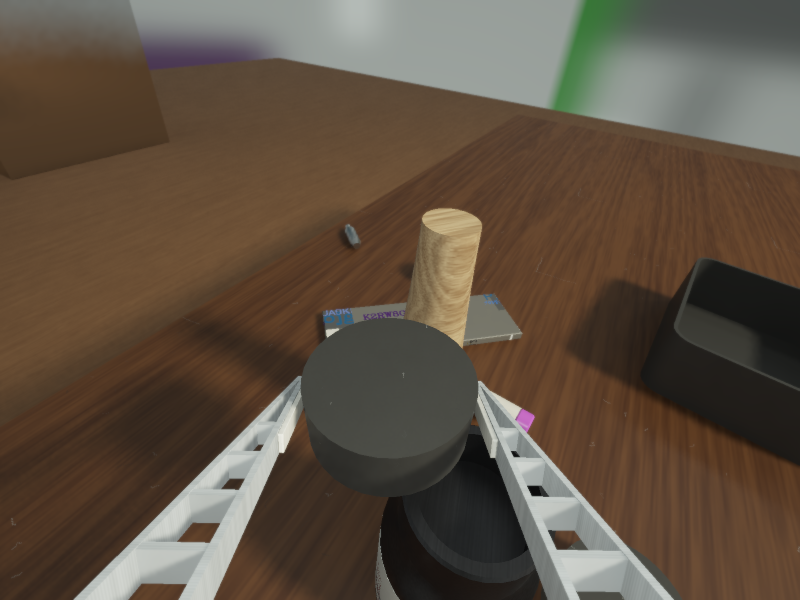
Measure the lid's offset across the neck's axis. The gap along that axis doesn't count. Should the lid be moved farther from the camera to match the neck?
No
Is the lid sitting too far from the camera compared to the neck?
Yes
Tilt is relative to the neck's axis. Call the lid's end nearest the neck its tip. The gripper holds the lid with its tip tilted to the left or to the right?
The tip is tilted to the right.
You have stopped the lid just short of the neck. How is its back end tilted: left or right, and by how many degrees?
Left, 2.1°
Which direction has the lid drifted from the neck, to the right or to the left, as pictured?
It has drifted to the left.
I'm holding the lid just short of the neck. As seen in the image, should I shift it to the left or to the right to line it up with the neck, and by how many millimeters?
To the right, 33.6 mm
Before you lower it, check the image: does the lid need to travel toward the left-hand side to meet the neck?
No
